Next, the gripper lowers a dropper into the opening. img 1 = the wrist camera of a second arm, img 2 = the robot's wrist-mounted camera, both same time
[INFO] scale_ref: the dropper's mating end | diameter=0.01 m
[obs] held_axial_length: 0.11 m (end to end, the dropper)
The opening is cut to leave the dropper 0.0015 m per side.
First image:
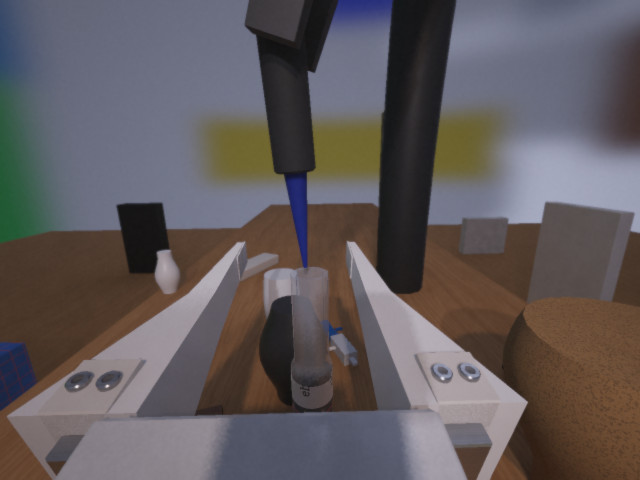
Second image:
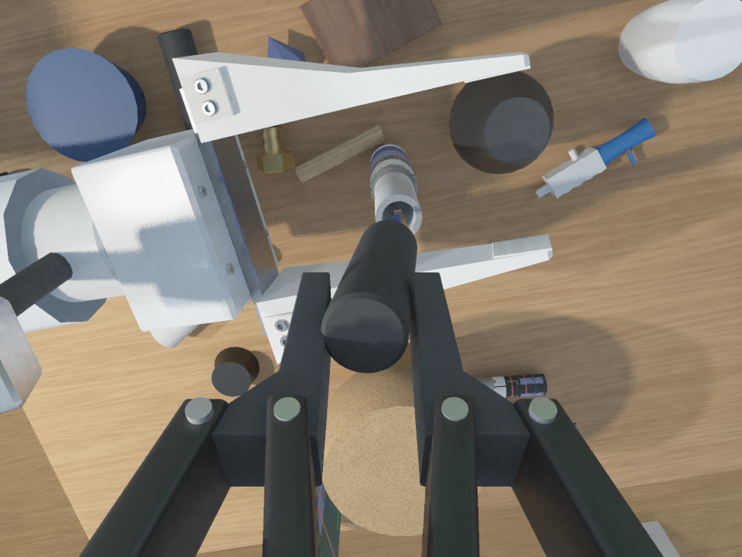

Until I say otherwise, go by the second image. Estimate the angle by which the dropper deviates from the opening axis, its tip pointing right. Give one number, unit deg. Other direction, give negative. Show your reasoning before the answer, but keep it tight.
Tip at (397, 216)
50 mm back along its center line: (387, 252)
If it were straight, that would be at (404, 260)
The difference has a component of 15.7 px left
At about 3.37 px/mm, that's 15.7 / 3.37 = 4.7 mm
Its tail end leans asin(4.7 / 50) = 5° that way, so its tip points right
So: +5

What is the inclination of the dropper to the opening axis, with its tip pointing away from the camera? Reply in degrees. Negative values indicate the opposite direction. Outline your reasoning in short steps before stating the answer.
Tip at (397, 216)
50 mm back along its center line: (387, 252)
If it were straight, that would be at (404, 260)
The difference has a component of 10.1 px towards the camera
At about 3.18 px/mm, that's 10.1 / 3.18 = 3.2 mm
Its tail end leans asin(3.2 / 50) = 4° that way, so its tip points away from the camera
So: +4

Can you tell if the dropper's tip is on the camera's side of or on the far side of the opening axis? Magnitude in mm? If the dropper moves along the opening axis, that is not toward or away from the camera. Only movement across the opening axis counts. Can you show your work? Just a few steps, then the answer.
The second image: tip at (397, 216), opening at (398, 217)
The first image: tip at (305, 266), opening at (309, 273)
Let g be the gap along the axis, d the offset away from the second image's camera, and s the offset to the right in the second image
s ≈ -0.5 mm
In the second image it looks -0.7 mm out along the axis: 0.27 g + 0.96 d = -0.7
In the first image it looks 3.0 mm out along the axis: 0.93 g - 0.02 d + 0.36 s = 3.0
Solving: g = 3.4 mm, d = -1.7 mm
So: 1.7 mm to the camera's side
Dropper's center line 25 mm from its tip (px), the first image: (300, 216)
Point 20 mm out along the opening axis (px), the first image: (308, 232)
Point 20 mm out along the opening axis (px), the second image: (401, 232)
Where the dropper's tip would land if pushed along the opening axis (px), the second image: (396, 213)
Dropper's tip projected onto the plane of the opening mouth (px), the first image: (305, 273)

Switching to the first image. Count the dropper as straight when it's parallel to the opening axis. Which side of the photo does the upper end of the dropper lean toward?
The left.

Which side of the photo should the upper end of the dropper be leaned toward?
The right.
